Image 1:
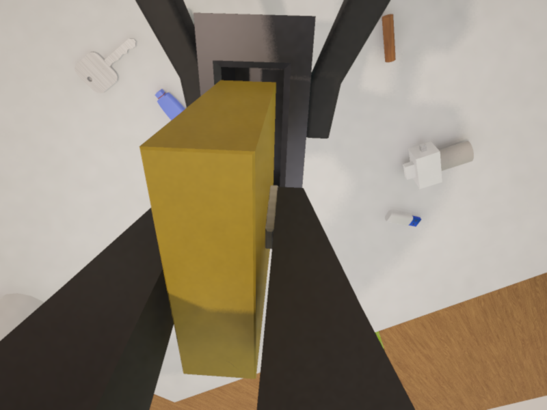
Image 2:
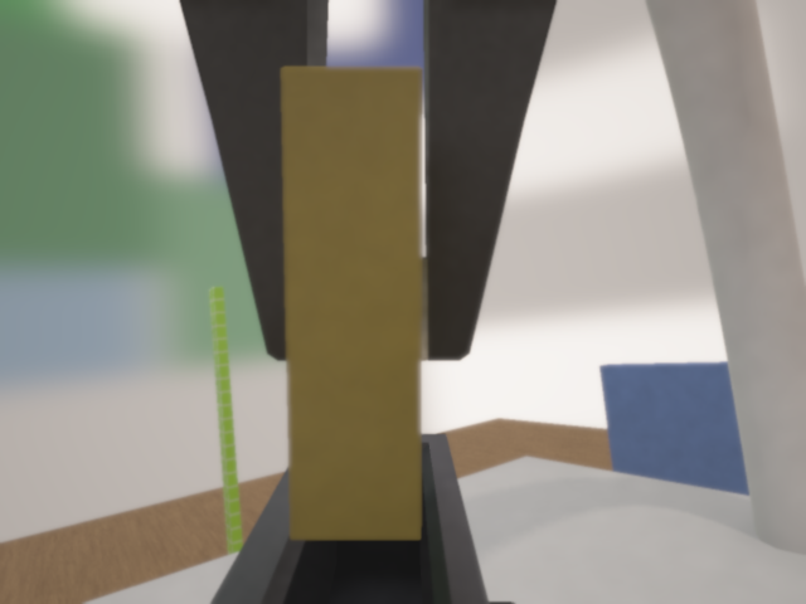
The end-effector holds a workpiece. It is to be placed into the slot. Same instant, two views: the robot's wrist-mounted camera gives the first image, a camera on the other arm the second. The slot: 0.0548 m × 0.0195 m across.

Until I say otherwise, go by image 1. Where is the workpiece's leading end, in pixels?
(249, 164)

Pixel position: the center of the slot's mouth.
(252, 154)

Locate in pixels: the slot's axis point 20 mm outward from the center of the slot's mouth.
(244, 179)

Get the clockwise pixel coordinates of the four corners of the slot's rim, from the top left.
(219, 67), (284, 69), (278, 222), (228, 220)

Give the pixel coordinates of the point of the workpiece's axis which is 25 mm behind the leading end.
(237, 203)

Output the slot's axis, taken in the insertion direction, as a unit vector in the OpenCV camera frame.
[0.06, -0.50, 0.86]

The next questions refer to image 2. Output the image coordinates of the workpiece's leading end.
(369, 457)

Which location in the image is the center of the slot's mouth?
(369, 504)

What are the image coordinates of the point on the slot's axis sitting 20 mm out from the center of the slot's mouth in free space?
(369, 391)

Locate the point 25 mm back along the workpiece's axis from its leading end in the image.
(369, 313)

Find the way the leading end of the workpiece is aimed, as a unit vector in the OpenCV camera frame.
[0.00, 1.00, 0.08]

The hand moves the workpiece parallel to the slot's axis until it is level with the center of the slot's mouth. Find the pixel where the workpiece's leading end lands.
(370, 503)

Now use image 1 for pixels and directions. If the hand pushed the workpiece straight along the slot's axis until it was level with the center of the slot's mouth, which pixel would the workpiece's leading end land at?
(252, 155)

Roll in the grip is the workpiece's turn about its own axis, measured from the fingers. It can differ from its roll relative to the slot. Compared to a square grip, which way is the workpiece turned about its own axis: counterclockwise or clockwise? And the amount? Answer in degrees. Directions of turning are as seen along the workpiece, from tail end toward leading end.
0°

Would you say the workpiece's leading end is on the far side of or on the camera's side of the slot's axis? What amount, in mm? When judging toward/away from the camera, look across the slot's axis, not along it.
0.3 mm to the far side
